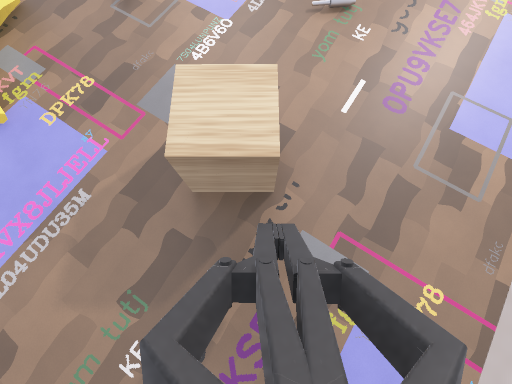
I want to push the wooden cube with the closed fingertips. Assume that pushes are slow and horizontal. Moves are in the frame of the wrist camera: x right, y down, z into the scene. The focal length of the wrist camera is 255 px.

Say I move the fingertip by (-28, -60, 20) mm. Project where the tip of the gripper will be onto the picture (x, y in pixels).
(231, 138)

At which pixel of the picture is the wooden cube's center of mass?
(230, 135)

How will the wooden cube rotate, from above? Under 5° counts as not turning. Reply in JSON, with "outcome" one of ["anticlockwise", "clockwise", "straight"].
{"outcome": "straight"}
